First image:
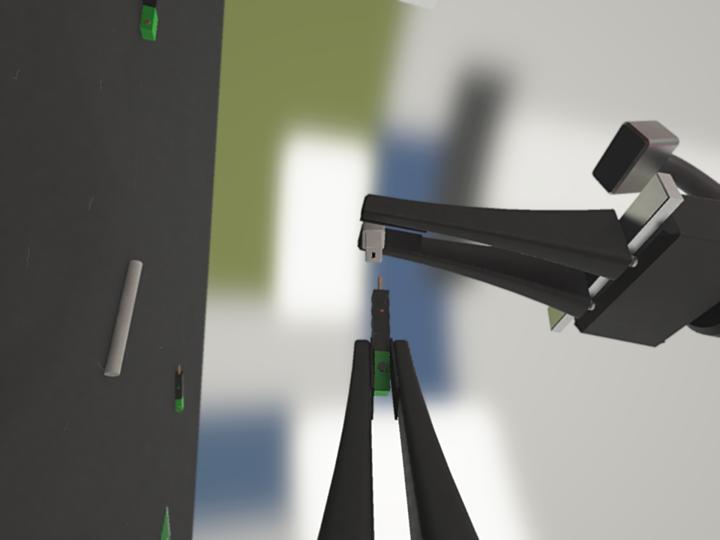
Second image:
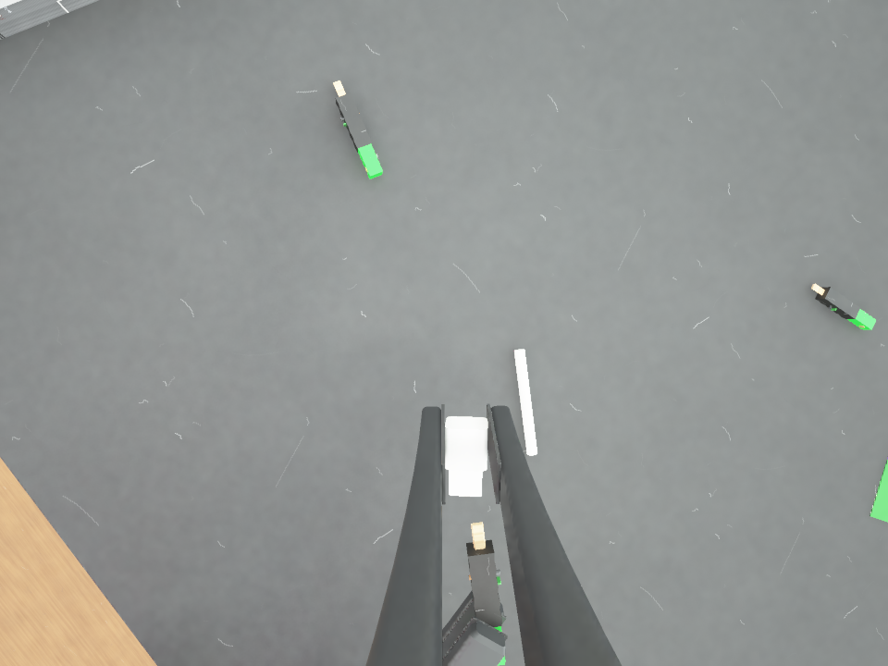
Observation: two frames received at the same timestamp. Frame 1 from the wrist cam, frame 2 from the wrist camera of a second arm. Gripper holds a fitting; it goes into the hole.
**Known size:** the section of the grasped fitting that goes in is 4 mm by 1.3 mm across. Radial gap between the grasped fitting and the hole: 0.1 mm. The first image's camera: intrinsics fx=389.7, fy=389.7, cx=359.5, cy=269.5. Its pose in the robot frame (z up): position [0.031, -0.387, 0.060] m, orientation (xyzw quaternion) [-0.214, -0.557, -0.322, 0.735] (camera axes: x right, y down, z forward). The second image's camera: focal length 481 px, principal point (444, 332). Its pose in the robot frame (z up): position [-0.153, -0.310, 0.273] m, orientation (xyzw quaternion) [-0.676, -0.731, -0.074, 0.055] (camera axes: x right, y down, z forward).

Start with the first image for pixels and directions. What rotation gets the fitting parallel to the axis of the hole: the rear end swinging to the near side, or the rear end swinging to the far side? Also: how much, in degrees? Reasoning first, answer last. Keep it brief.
Leading end at (379, 277)
50 mm back along its center line: (381, 385)
If it were straight, that would be at (382, 379)
The difference has a component of 6.9 px to the far side
At about 1.1 px/mm, that's 6.9 / 1.1 = 6.3 mm
Its rear end leans asin(6.3 / 50) = 7° that way, so its leading end points to the near side
Answer: near side, 7 deg
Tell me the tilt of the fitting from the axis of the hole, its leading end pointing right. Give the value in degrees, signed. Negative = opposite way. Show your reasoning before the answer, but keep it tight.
Leading end at (379, 277)
50 mm back along its center line: (381, 385)
If it were straight, that would be at (382, 379)
The difference has a component of 1.2 px left
At about 2.59 px/mm, that's 1.2 / 2.59 = 0.5 mm
Its rear end leans asin(0.5 / 50) = 1° that way, so its leading end points right
Answer: 1
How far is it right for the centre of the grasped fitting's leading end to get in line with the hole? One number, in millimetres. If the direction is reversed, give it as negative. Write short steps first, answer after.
Leading end at (379, 277), hole at (373, 255)
Gap along the axis ≈ 10.2 mm
Pushed straight in, it lands at (379, 260)
Its miss has a component of 5.6 px right
Scale that way ≈ 2.11 px/mm
Offset = 5.6 / 2.11 = 2.7 mm
Answer: -2.7
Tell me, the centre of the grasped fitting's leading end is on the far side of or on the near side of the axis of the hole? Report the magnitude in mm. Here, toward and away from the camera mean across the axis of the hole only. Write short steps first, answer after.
The first image: leading end at (379, 277), hole at (373, 255)
The second image: leading end at (477, 523), hole at (465, 490)
Let g be the gap along the axis, d the offset away from the first image's camera, and s the offset to the right in the first image
s ≈ 2.7 mm
In the first image it looks 10.3 mm out along the axis: 0.74 g + 0.67 d - 0.01 s = 10.3
In the second image it looks 3.9 mm across the axis (right is positive): 1.0 d - 0.07 s = 3.9
Solving: g = 10.3 mm, d = 4.1 mm
Answer: far side, 4.1 mm
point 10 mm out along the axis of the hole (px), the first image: (373, 271)
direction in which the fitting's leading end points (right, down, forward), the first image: [0.02, -0.84, 0.54]
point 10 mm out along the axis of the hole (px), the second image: (465, 517)
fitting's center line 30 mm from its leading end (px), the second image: (486, 602)
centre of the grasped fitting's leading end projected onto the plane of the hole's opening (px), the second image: (477, 495)
